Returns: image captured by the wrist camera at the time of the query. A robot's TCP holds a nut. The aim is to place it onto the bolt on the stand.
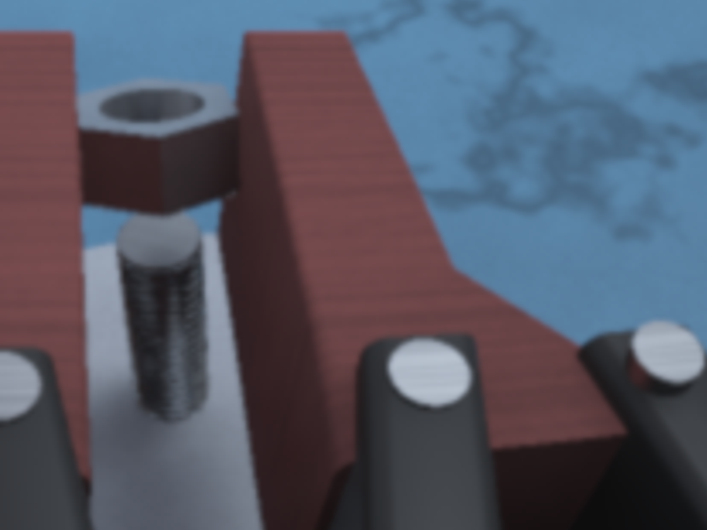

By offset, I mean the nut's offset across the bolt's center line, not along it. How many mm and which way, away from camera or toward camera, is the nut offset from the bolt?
2.7 mm toward the camera.
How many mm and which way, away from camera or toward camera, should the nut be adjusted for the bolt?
2.7 mm away from the camera.
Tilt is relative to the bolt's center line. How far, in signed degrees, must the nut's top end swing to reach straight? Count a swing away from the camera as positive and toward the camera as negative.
-21°
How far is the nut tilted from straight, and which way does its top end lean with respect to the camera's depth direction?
21 degrees, top end away from the camera
